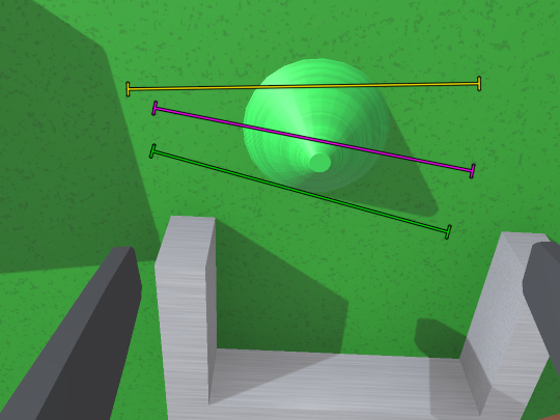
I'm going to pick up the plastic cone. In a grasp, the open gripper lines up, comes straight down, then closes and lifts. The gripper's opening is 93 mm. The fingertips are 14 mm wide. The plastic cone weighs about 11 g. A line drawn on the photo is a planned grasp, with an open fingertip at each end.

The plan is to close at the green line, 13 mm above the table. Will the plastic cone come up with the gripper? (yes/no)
no
